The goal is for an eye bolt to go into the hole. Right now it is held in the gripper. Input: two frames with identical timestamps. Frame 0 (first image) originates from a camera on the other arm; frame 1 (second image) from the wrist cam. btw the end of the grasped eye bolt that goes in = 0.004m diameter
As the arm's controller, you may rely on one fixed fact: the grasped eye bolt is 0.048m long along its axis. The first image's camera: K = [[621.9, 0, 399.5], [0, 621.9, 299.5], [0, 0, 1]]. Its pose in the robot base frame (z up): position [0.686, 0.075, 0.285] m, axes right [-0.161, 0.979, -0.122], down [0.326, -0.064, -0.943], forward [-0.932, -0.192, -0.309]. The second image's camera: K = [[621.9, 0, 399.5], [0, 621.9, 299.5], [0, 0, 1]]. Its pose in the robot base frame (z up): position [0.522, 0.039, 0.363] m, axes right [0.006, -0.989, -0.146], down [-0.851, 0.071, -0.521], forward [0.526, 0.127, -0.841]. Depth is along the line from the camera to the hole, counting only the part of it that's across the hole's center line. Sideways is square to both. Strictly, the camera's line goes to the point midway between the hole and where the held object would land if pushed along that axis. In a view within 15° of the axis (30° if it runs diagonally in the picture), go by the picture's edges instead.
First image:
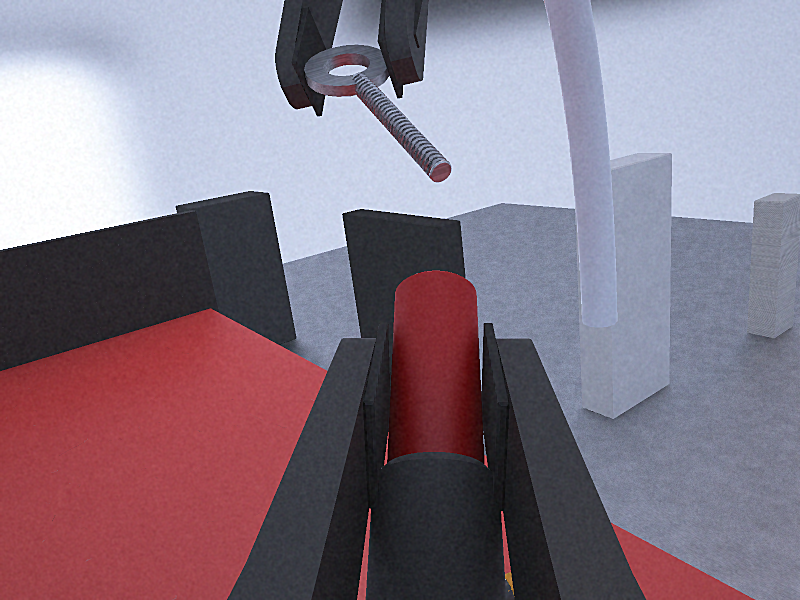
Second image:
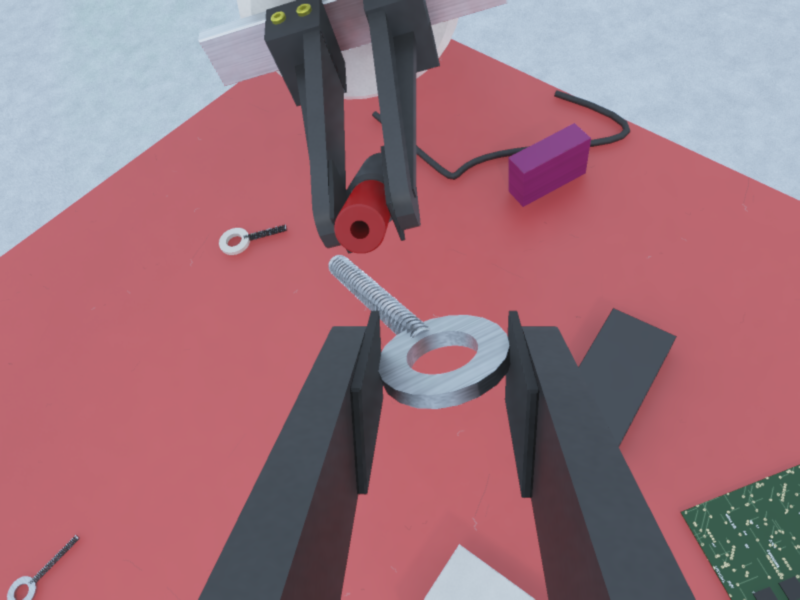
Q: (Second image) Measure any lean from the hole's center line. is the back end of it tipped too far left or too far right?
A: right

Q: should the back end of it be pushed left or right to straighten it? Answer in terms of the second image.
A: left

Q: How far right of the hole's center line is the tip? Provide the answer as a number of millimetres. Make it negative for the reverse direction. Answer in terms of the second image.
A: -1

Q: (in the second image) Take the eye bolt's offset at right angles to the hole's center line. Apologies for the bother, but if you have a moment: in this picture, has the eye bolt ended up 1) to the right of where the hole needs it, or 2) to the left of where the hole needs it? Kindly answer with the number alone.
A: 2

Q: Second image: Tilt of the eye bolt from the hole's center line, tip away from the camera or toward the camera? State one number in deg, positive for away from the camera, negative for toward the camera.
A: 13
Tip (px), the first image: (441, 172)
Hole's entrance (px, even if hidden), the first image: (435, 294)
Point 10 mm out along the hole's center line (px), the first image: (435, 238)
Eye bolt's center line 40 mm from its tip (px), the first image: (347, 69)
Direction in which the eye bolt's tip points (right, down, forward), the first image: [0.43, 0.64, -0.64]
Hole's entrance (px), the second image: (359, 229)
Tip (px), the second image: (338, 264)
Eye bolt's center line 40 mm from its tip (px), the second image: (445, 360)
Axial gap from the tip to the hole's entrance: 23 mm
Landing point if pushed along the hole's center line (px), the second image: (355, 228)
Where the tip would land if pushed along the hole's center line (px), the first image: (442, 291)

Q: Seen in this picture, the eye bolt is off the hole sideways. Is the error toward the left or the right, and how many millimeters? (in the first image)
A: Toward the right, 1 mm
